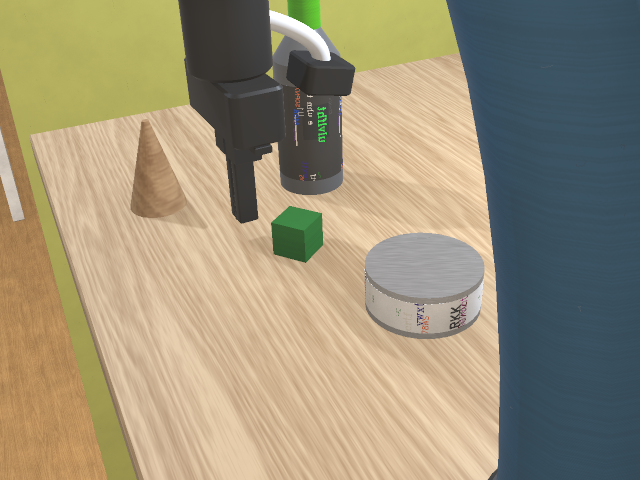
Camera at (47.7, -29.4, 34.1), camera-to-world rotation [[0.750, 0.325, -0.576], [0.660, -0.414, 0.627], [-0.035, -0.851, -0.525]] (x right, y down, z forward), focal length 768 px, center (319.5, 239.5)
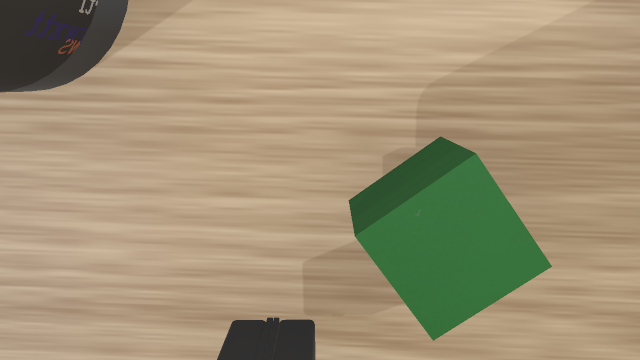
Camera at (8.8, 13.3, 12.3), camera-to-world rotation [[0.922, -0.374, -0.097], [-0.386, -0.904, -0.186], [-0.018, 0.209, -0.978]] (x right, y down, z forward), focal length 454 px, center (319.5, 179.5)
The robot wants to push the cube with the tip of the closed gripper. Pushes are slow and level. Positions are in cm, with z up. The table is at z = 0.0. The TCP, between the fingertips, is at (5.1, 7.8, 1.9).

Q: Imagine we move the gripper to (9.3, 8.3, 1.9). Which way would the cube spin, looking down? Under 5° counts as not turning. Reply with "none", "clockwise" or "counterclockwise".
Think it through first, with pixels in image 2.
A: The push goes from (274, 346) to (425, 270).
In image 2, it goes mostly right.
The center of mass is at (437, 229). Projected to the push's height, it's at (441, 234).
The push's line passes below the center of mass.
Pushing right, below the center of mass, turns it counterclockwise.
Answer: counterclockwise

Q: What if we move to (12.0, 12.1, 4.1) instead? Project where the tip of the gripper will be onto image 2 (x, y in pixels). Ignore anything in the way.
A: (521, 77)

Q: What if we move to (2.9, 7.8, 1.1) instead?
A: (207, 356)

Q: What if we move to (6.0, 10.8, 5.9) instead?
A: (218, 312)
